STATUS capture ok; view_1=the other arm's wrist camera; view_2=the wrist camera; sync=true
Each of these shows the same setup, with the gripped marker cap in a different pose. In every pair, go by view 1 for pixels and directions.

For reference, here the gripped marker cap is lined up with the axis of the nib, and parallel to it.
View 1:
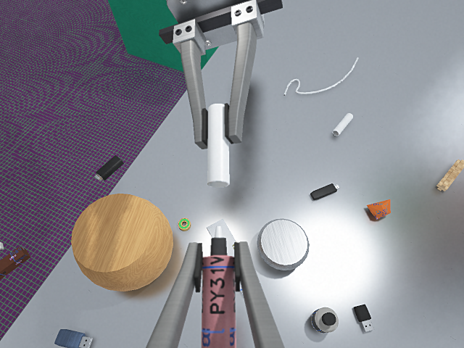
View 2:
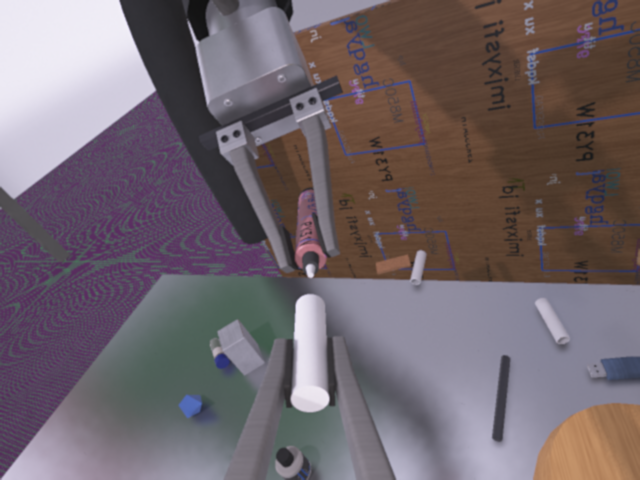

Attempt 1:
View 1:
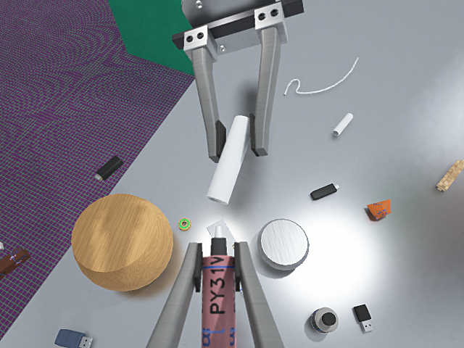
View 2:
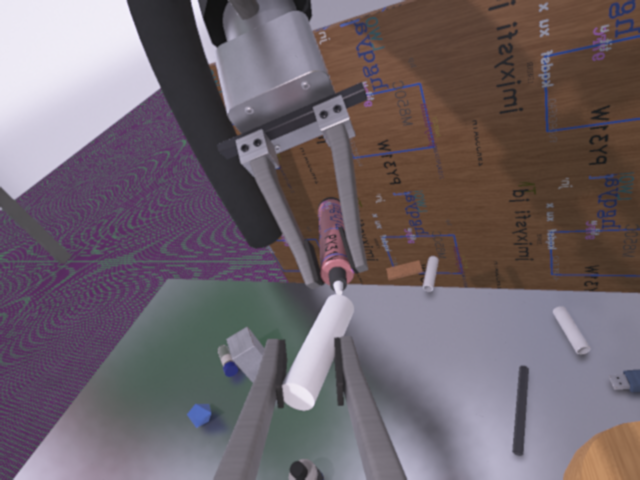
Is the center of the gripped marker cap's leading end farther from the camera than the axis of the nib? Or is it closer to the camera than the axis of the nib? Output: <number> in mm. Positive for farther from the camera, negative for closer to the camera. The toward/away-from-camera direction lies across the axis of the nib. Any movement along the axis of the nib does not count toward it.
-2.9

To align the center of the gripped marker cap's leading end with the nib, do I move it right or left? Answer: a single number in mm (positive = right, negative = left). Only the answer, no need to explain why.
0.9

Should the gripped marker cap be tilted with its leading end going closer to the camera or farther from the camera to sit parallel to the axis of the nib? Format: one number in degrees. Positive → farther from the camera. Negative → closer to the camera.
-7

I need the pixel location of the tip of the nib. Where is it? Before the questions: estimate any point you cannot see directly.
[218, 226]

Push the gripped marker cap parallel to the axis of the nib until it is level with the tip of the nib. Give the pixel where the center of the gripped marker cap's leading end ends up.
[216, 225]

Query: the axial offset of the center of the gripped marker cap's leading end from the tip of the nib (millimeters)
13.8

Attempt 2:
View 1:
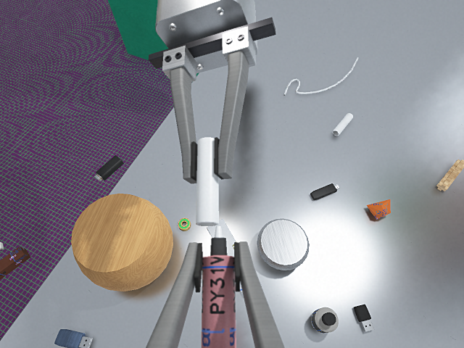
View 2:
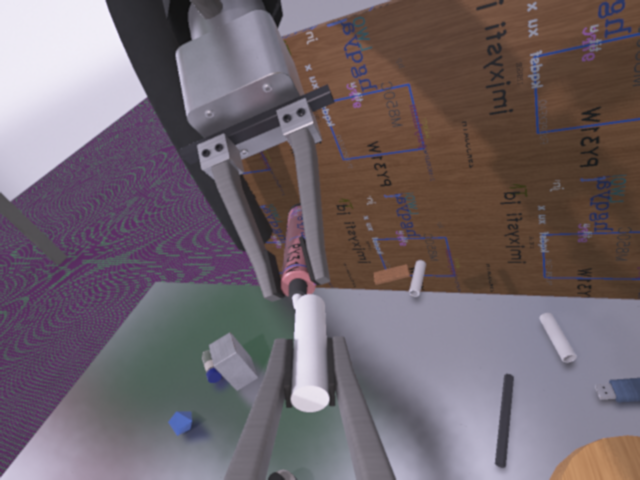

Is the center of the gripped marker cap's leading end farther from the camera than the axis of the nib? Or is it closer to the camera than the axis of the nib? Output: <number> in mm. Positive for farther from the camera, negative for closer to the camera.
1.1

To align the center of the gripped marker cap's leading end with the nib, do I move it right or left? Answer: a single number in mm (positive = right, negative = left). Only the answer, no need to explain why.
6.2

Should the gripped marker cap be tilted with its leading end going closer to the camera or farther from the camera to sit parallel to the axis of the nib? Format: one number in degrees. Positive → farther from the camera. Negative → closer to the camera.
0

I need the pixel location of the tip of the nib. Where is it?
[218, 226]

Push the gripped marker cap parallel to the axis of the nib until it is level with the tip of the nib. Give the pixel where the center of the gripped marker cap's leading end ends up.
[207, 226]

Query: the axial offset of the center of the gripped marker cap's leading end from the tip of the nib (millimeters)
1.4
